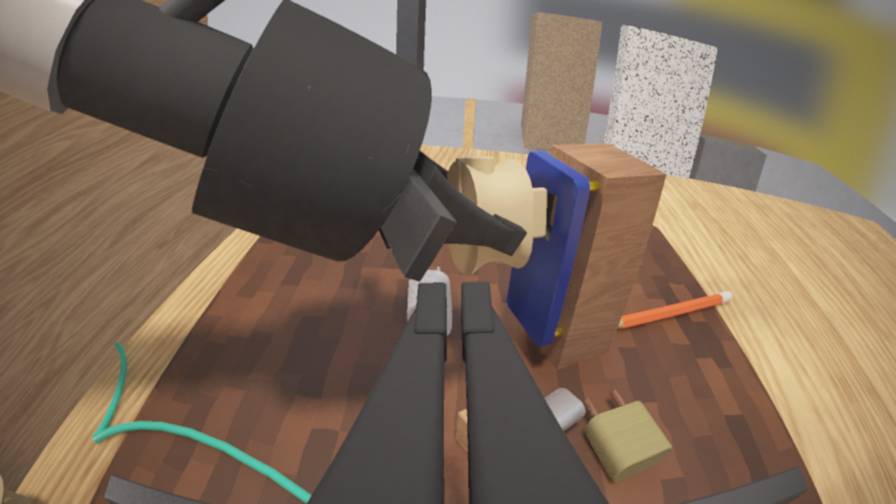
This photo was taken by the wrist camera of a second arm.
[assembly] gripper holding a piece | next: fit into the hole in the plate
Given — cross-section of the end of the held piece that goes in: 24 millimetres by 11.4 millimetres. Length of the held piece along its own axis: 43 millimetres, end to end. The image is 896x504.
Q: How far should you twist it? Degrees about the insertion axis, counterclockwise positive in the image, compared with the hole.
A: -15.7
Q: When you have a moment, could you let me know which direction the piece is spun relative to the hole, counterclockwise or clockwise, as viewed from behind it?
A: Counterclockwise
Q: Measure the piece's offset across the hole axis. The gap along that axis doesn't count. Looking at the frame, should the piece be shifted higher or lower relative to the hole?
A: Lower
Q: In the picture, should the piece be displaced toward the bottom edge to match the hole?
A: Yes
